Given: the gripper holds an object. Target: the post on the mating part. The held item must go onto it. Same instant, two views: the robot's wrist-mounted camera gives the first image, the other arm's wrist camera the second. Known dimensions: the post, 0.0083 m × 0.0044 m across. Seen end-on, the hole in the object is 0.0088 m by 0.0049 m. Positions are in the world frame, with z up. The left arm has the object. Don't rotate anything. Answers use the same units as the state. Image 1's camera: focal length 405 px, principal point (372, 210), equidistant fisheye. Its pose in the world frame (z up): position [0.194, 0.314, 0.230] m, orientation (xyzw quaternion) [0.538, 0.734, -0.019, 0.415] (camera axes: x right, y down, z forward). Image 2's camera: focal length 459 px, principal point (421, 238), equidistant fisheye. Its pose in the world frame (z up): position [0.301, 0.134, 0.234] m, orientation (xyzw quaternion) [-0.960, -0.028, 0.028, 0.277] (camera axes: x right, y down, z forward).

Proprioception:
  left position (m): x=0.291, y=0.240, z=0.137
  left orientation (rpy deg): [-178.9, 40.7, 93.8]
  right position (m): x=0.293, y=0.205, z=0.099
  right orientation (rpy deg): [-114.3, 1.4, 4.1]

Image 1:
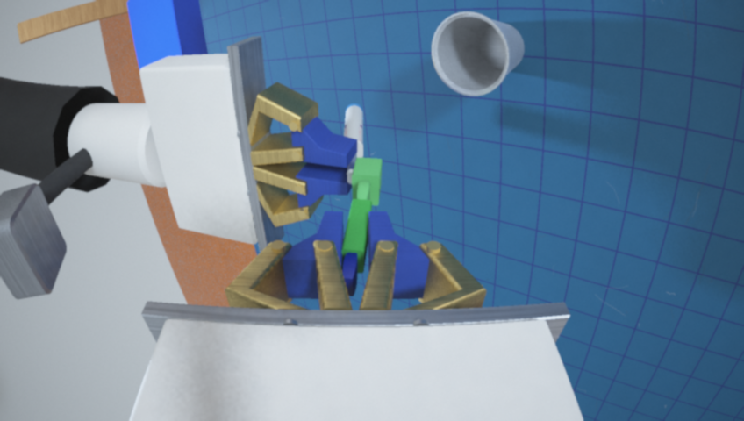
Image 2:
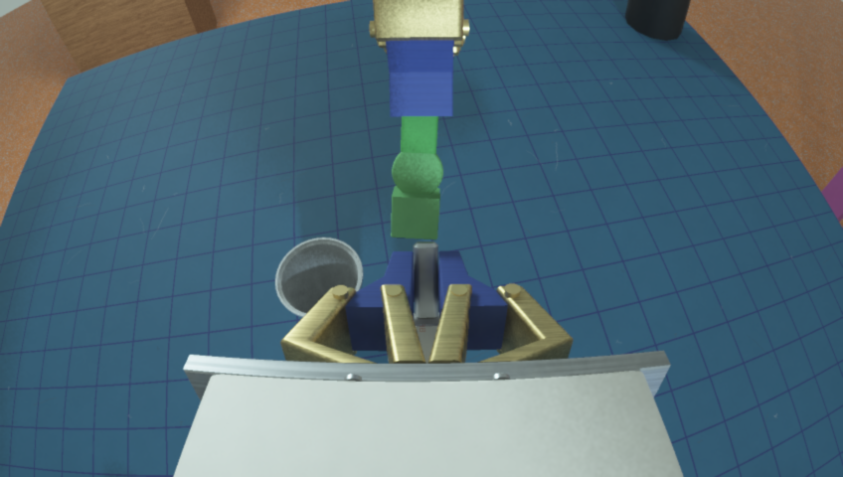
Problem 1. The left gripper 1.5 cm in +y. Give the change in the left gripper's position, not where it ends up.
x=0.000, y=0.015, z=0.000
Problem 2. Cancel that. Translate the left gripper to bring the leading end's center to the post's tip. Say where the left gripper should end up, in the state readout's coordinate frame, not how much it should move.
x=0.295, y=0.234, z=0.141
